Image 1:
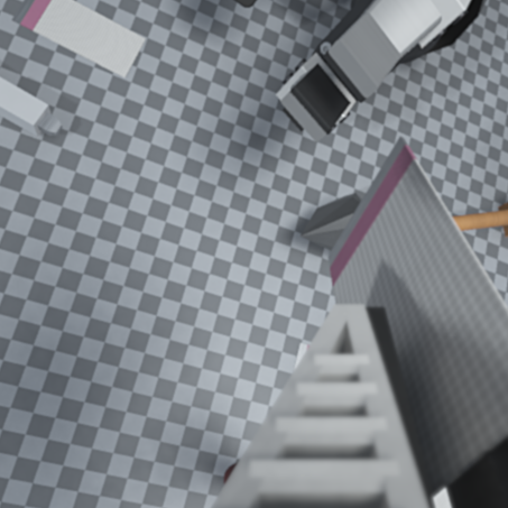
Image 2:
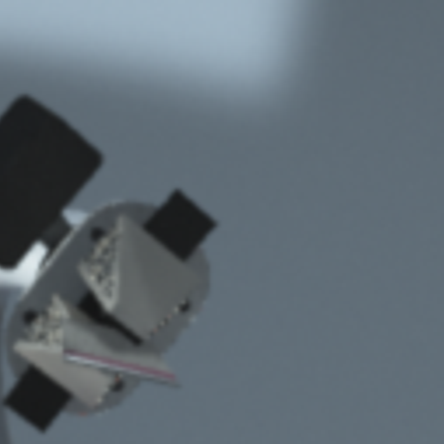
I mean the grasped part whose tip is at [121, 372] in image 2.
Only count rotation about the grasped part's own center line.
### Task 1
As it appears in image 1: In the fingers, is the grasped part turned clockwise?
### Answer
yes

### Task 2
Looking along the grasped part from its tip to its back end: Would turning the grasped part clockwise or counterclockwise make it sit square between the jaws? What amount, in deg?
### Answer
24.7° clockwise
